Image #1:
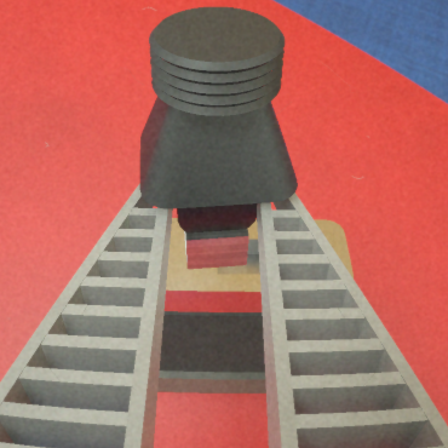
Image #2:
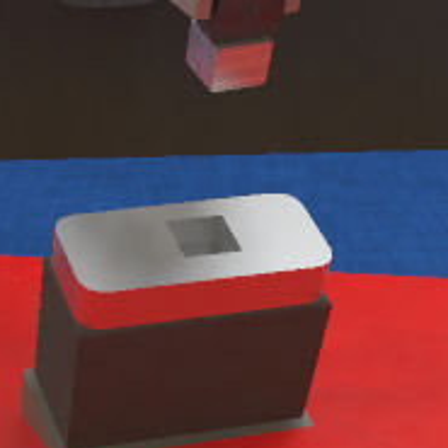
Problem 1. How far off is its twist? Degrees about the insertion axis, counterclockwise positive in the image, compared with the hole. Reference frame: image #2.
+6
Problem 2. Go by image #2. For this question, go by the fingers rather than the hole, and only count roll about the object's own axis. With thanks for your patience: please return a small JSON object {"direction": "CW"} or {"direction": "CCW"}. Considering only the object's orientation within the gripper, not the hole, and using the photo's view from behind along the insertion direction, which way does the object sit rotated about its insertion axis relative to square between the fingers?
{"direction": "CCW"}
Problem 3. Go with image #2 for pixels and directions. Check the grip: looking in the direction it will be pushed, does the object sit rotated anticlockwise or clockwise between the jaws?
It sits rotated anticlockwise between the jaws.
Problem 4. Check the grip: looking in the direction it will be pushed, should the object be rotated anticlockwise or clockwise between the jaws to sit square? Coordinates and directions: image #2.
It should be rotated clockwise between the jaws.
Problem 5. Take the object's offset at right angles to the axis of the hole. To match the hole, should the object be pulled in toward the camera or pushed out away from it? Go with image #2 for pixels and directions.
Pulled in
